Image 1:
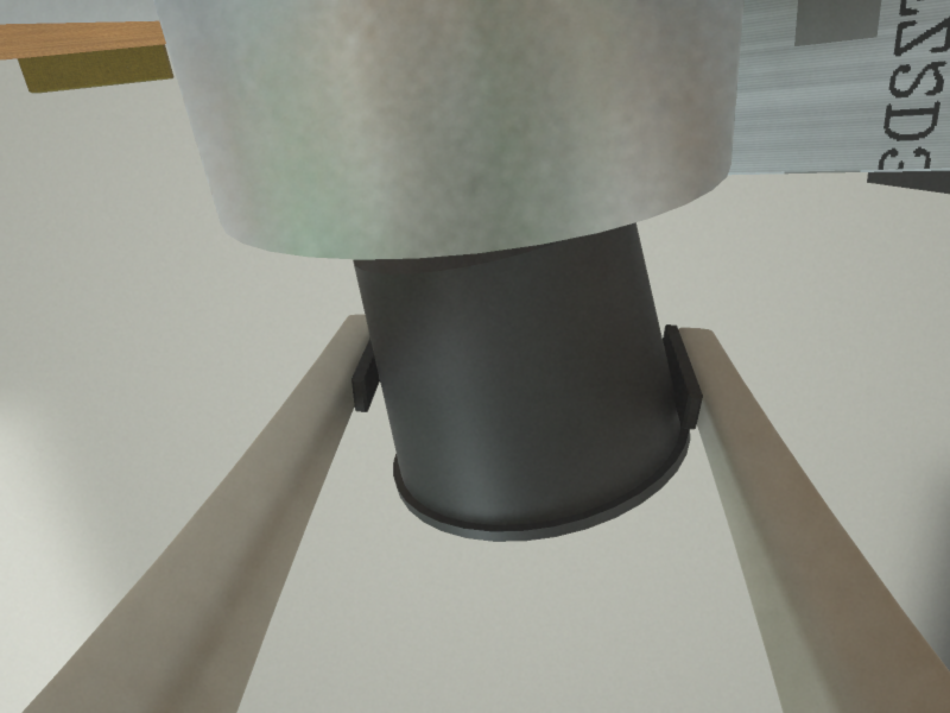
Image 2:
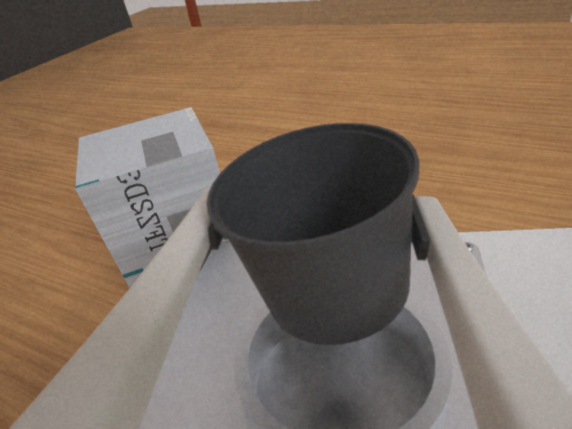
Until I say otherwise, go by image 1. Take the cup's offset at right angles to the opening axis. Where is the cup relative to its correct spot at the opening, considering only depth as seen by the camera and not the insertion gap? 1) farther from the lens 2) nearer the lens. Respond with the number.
1

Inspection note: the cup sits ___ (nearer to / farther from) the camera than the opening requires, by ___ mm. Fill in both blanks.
Farther from, 17 mm

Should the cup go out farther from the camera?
No

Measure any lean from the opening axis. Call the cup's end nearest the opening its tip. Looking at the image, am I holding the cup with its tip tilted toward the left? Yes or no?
Yes

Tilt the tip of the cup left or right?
Right

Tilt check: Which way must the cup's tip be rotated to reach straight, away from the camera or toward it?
The tip must be rotated 4° toward the camera.

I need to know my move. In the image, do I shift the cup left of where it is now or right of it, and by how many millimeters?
Left of it, 2 mm
